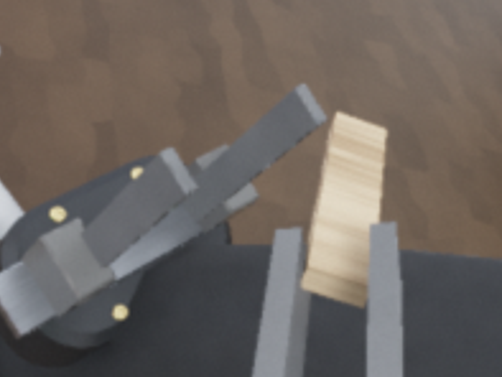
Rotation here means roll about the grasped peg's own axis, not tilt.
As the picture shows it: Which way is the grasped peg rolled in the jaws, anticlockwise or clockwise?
Clockwise
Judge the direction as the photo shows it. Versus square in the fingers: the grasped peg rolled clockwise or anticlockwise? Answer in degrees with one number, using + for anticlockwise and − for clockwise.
-25.2
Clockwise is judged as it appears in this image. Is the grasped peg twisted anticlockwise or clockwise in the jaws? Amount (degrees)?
Clockwise, 25.2°
